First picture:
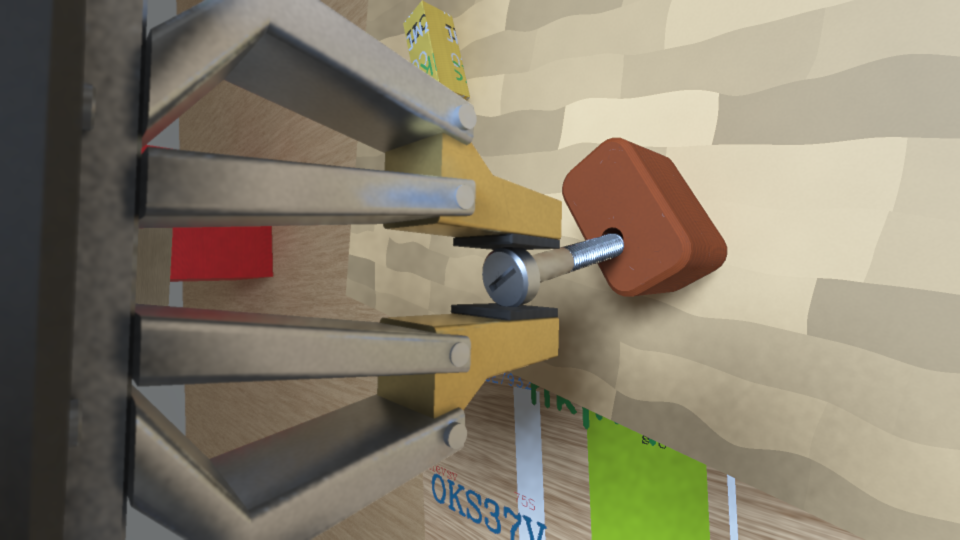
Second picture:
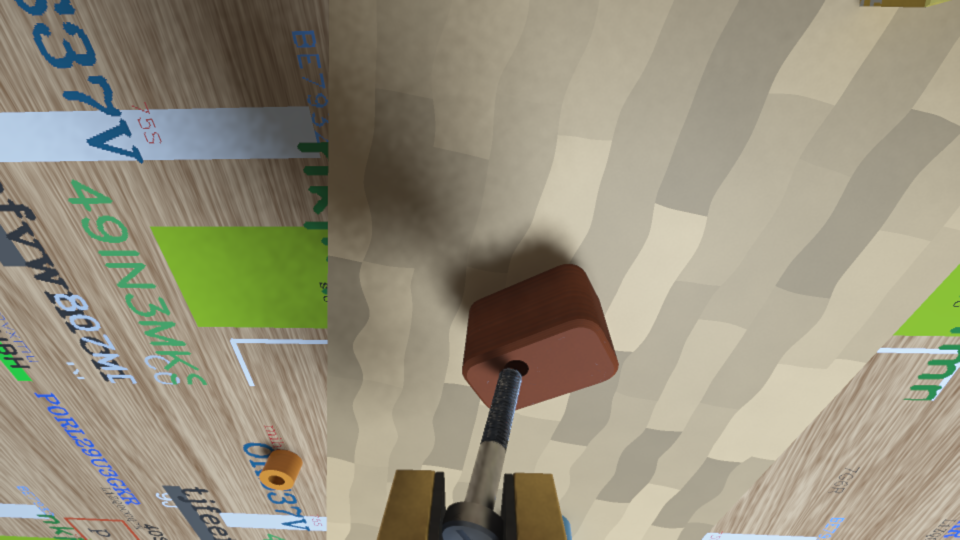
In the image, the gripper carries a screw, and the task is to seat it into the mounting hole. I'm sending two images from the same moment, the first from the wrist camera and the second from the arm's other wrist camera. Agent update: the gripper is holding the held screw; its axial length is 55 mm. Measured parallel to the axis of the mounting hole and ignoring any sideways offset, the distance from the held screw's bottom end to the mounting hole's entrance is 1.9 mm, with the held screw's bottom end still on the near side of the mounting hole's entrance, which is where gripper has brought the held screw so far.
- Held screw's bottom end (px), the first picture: (613, 245)
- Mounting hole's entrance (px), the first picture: (611, 239)
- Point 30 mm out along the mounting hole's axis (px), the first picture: (559, 235)
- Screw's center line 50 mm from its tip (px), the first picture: (515, 275)
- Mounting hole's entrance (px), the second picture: (516, 368)
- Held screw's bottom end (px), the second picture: (510, 376)
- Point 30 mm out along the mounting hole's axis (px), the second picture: (518, 444)
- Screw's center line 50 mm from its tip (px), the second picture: (475, 520)
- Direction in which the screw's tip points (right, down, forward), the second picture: [0.23, -0.51, 0.83]
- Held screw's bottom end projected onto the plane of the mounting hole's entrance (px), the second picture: (510, 372)
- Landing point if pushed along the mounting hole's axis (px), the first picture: (616, 245)
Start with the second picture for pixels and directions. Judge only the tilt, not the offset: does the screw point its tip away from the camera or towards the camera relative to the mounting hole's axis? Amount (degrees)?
Away, 1 deg
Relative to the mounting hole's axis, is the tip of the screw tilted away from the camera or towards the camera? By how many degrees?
Away, 1 deg
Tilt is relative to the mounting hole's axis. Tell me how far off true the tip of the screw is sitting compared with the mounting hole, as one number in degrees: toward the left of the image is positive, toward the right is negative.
-10°
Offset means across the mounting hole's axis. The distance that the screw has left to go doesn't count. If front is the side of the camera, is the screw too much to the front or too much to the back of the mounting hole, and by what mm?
Too much to the back, 2 mm.
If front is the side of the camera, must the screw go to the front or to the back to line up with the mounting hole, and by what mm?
To the front, 2 mm.
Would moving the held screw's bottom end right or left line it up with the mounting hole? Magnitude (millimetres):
Right, 2 mm
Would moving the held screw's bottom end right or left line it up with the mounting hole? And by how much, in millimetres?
Right, 2 mm
